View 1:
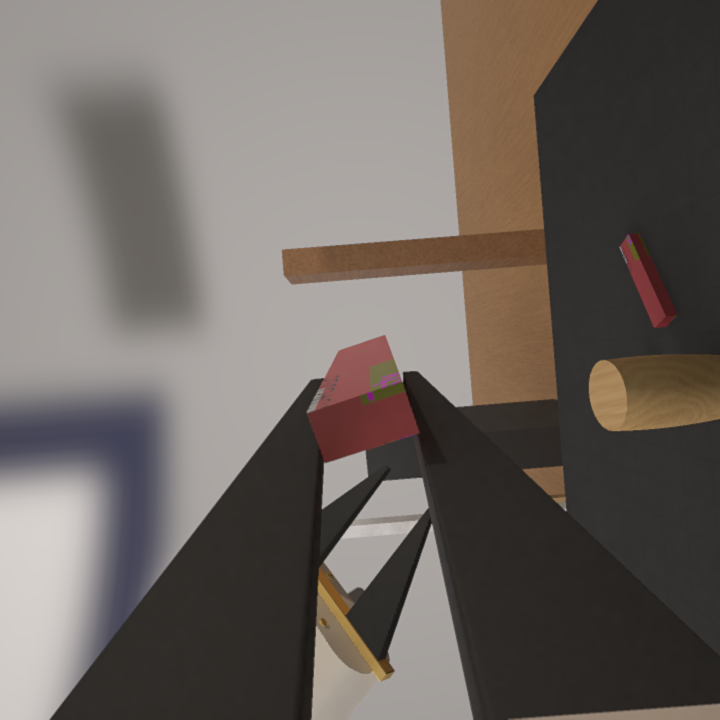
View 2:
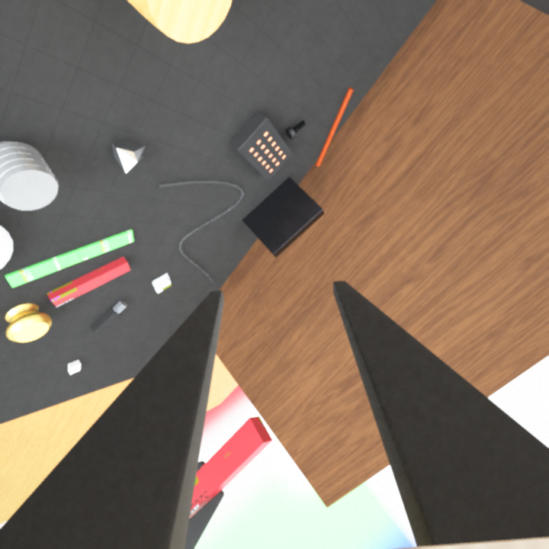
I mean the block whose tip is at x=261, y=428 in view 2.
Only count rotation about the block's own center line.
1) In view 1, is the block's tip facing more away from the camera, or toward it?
Away

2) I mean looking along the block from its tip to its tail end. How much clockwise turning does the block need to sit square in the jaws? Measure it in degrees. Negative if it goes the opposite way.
-14.5
